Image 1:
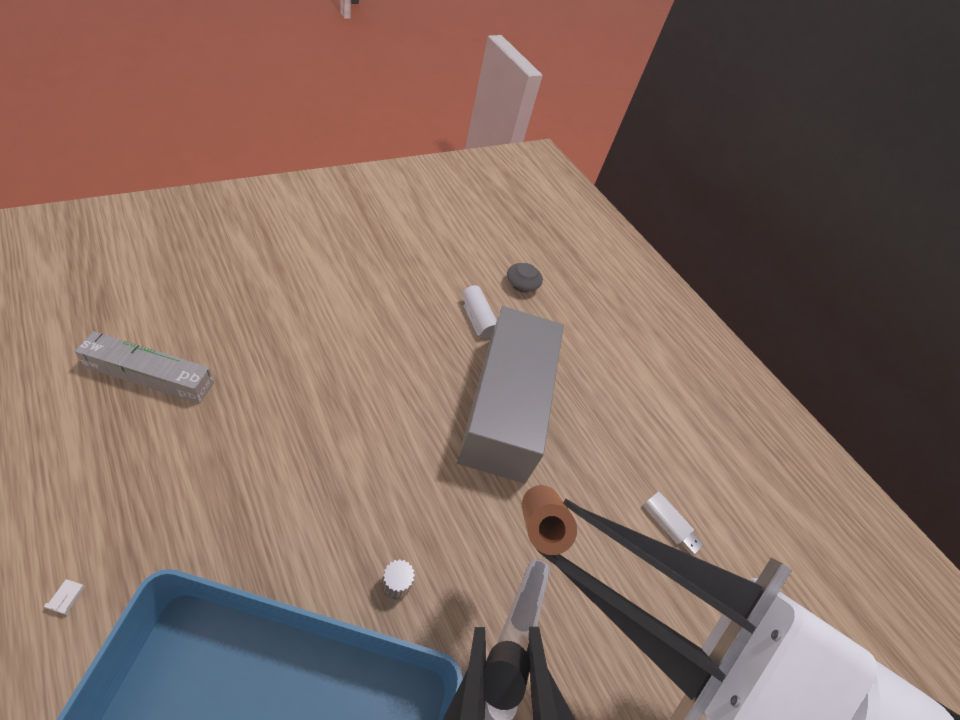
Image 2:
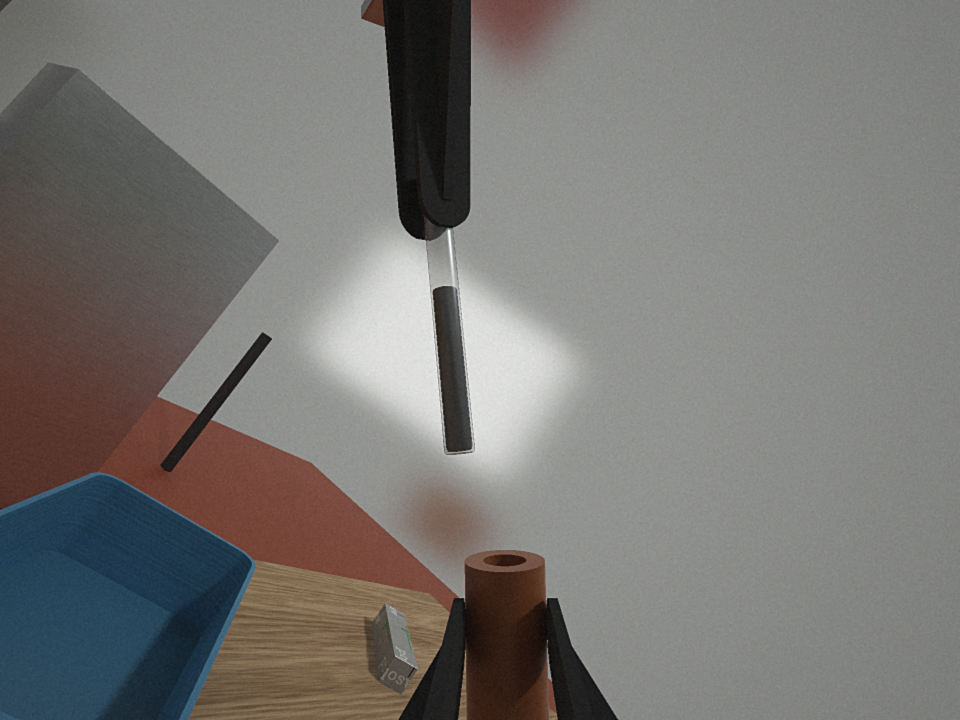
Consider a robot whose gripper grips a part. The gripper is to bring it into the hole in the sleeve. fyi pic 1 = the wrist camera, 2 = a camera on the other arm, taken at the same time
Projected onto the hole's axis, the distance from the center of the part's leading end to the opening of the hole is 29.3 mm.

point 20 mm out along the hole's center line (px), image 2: x=503, y=486
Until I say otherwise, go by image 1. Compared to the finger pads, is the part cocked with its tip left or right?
right
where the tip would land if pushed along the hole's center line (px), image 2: x=461, y=558
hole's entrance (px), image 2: x=504, y=560
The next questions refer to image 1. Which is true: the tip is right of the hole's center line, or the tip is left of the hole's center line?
left
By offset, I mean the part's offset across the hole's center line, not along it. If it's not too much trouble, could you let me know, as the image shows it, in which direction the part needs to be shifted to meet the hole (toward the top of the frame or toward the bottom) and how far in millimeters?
Toward the top of the frame, 9 mm
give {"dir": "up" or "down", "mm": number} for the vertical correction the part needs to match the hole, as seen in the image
{"dir": "up", "mm": 9}
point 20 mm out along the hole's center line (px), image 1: x=557, y=540
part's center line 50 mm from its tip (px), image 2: x=444, y=290
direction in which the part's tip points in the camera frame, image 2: [0.10, 0.97, -0.23]
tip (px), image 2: x=460, y=453
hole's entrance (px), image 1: x=552, y=529
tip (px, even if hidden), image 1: x=538, y=569
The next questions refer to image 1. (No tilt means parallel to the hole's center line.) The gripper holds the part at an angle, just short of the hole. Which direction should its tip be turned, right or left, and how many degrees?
Left, 10 degrees
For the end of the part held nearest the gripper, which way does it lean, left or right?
left
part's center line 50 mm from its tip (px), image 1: x=523, y=618
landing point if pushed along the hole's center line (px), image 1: x=533, y=550
